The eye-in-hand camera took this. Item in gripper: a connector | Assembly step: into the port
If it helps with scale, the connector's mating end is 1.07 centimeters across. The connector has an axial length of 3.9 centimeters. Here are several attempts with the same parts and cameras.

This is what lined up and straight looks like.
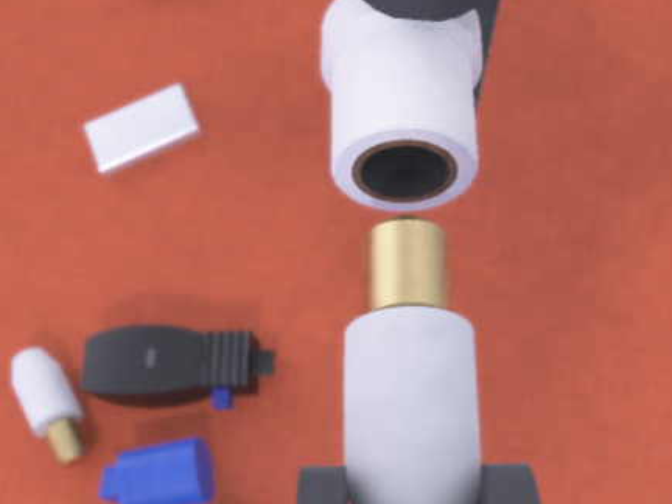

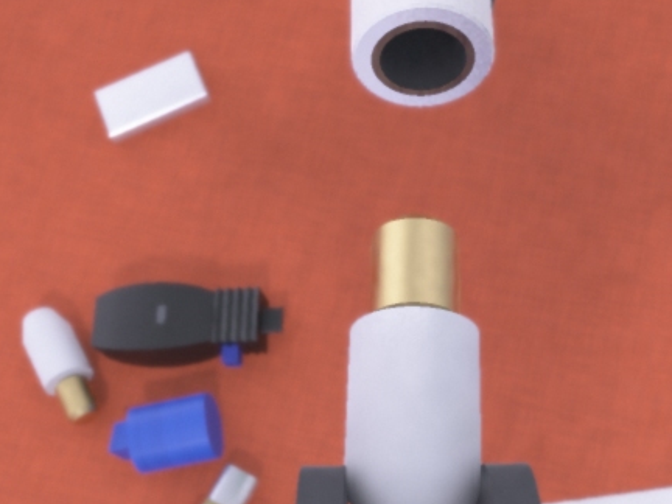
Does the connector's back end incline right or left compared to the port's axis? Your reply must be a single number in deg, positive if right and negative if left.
-2

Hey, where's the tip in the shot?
[415, 230]

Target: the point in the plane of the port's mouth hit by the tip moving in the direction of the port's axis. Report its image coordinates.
[410, 78]

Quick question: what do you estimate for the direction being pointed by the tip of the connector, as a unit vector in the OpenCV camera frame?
[0.02, -0.93, 0.37]

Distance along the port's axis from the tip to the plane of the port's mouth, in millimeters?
23.7 mm

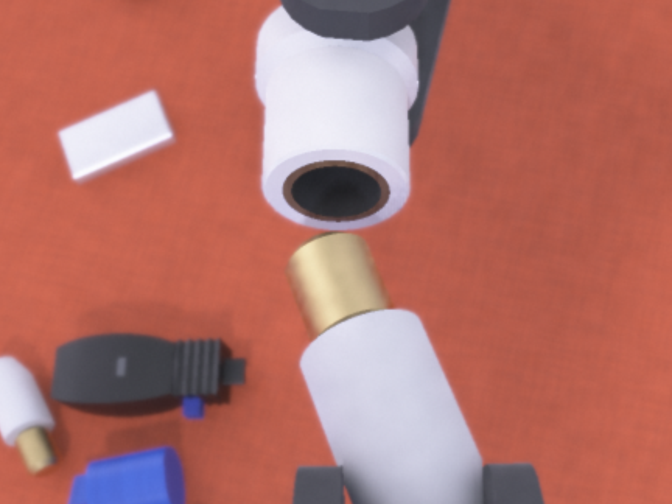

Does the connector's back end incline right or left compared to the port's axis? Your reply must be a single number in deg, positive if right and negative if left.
20

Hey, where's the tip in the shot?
[322, 250]

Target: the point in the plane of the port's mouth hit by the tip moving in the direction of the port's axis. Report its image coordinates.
[323, 196]

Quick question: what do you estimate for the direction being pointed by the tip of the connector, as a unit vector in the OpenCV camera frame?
[-0.36, -0.85, 0.39]

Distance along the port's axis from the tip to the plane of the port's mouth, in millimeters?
7.9 mm
